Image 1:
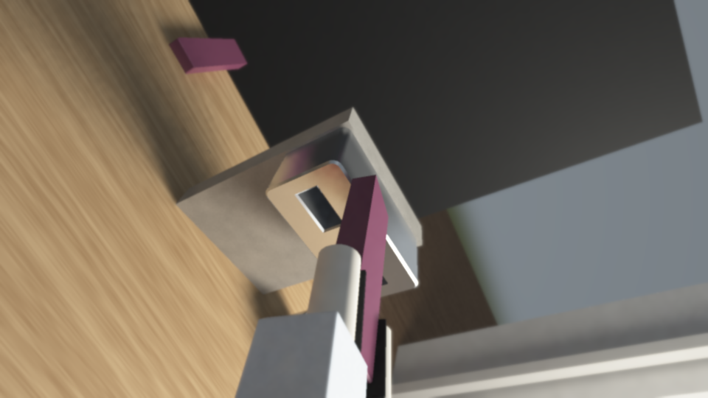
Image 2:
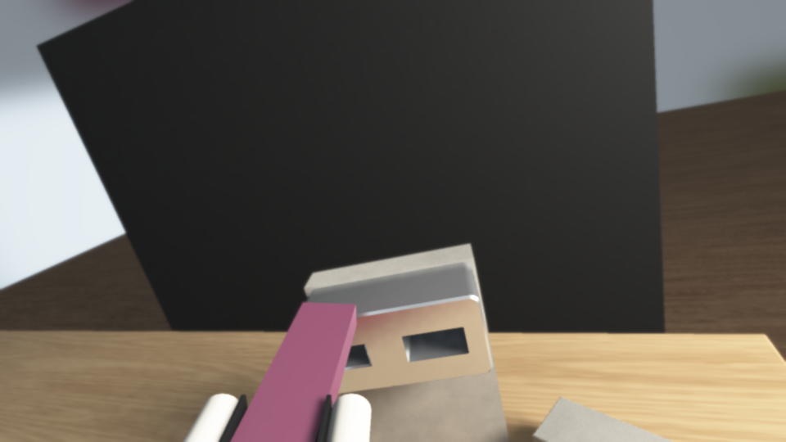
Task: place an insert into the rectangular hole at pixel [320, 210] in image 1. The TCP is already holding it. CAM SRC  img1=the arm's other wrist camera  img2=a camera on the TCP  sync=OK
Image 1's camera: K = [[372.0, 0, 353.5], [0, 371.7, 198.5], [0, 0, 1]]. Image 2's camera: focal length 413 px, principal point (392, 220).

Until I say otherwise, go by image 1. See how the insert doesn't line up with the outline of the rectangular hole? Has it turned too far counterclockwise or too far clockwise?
clockwise
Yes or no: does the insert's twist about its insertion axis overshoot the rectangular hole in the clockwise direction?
Yes
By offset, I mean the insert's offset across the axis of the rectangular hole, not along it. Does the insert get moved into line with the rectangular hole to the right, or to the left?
left
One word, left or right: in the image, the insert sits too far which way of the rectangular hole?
right
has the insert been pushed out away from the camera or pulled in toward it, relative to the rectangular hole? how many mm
pulled in toward the camera, 15.0 mm
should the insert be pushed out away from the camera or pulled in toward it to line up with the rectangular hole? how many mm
pushed out away from the camera, 15.0 mm
